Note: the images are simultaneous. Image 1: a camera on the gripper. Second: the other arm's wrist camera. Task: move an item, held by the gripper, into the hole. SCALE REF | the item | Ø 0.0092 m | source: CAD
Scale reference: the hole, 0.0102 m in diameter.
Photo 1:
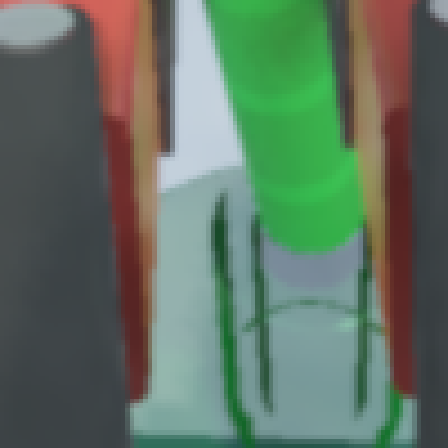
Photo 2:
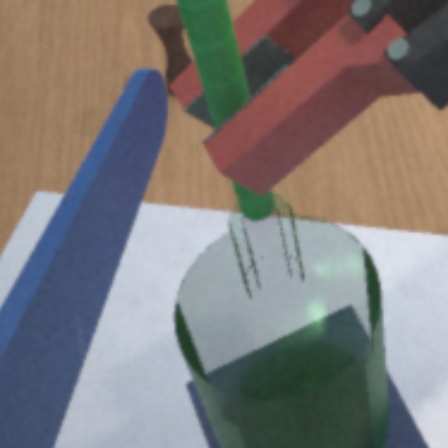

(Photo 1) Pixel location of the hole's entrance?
[311, 232]
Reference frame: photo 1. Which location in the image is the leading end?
[312, 203]
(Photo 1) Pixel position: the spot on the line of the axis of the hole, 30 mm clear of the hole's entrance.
[307, 36]
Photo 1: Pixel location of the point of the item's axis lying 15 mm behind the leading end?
[289, 100]
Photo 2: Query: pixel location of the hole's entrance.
[260, 217]
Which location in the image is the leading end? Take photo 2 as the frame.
[257, 205]
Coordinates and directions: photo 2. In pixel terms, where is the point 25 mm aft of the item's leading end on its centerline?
[243, 154]
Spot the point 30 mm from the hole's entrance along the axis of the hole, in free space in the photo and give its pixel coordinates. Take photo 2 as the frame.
[244, 145]
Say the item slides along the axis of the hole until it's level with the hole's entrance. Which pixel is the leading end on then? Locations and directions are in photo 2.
[260, 216]
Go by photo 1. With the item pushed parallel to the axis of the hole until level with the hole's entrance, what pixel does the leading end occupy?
[313, 233]
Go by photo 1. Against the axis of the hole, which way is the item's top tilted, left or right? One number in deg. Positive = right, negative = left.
-6
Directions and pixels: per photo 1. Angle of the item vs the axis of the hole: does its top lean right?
No
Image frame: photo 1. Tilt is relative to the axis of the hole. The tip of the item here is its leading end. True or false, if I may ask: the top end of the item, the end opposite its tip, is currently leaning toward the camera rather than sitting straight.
False
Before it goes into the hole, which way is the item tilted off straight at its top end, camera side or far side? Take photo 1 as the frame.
Far side
